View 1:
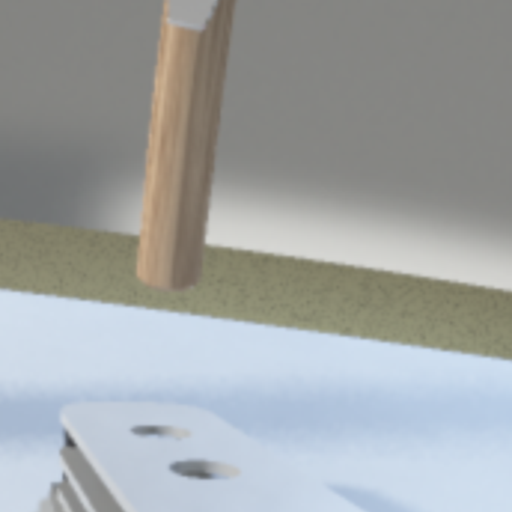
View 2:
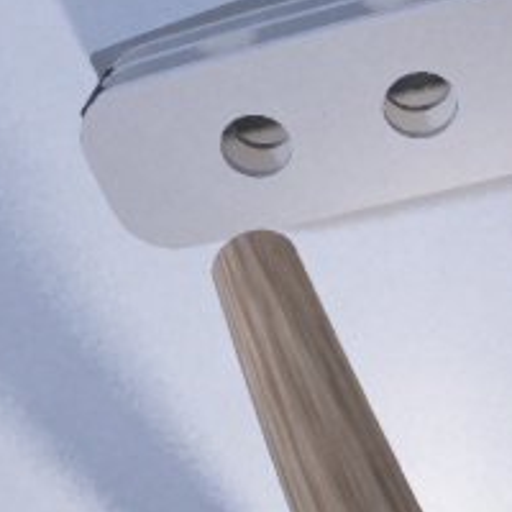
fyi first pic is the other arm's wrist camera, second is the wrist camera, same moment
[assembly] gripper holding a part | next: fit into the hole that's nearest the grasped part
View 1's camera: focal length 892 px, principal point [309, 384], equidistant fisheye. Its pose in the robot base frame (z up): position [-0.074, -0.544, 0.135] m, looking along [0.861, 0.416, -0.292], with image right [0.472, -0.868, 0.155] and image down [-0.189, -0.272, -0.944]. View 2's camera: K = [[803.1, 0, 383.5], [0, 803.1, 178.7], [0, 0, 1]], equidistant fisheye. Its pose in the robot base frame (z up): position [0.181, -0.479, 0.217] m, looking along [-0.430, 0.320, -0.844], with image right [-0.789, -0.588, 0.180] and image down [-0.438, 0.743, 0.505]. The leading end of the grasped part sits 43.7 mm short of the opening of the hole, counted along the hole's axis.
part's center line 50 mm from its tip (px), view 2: [326, 443]
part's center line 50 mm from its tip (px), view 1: [187, 107]
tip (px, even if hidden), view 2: [253, 260]
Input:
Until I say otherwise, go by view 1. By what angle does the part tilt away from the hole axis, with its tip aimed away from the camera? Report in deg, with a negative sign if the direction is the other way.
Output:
19
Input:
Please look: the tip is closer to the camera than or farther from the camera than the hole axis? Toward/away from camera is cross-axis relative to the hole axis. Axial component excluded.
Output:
closer
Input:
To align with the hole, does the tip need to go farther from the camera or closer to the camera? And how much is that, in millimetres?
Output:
farther, 4.1 mm
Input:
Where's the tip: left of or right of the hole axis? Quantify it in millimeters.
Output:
left, 0.9 mm
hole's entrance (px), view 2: [255, 146]
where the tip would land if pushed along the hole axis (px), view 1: [158, 434]
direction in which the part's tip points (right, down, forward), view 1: [-0.15, 0.88, 0.46]
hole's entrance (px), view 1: [161, 431]
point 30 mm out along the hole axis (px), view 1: [167, 329]
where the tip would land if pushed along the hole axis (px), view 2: [272, 149]
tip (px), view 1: [168, 282]
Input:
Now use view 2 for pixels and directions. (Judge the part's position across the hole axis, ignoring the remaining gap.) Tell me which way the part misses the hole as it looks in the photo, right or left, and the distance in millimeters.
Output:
Right, 4.2 millimeters
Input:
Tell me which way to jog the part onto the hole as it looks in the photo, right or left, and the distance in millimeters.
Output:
Left, 4.2 millimeters
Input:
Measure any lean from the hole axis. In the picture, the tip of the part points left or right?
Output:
left
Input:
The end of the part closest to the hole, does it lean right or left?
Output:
It leans left.
